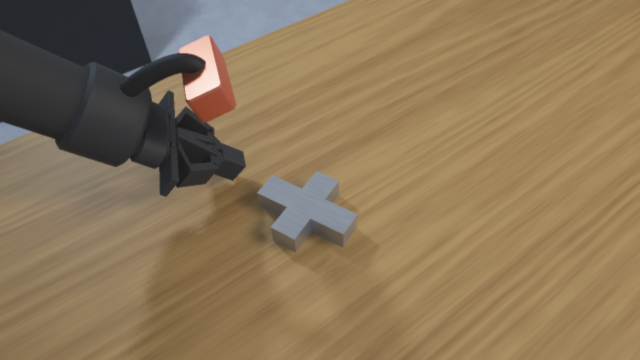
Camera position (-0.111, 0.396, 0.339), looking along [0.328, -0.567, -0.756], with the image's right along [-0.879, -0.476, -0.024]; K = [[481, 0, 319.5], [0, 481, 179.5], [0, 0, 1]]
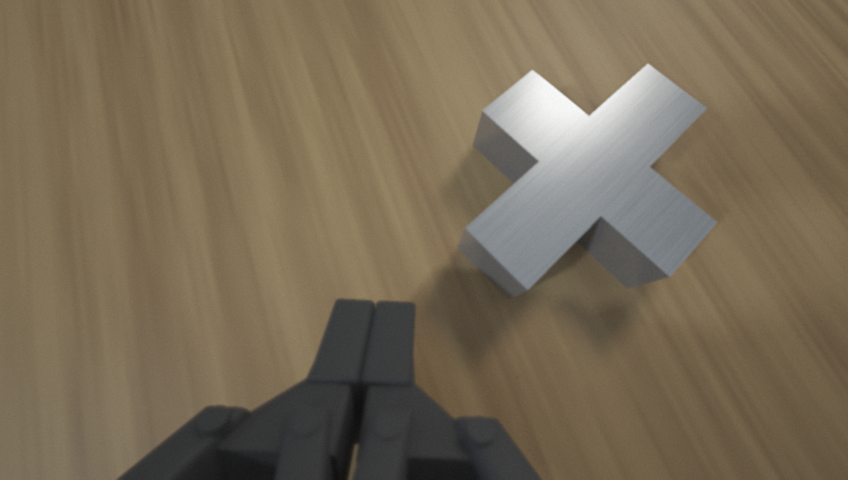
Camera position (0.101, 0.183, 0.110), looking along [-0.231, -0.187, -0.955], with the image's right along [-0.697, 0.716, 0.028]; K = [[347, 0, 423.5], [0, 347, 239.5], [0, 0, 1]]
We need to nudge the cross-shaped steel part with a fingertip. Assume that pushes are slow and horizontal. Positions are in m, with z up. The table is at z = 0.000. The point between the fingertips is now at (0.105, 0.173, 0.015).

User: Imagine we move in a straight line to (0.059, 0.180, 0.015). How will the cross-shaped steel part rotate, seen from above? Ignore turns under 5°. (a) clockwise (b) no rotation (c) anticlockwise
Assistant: b

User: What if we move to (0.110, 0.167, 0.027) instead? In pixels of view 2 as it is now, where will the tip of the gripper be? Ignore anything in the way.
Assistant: (335, 327)
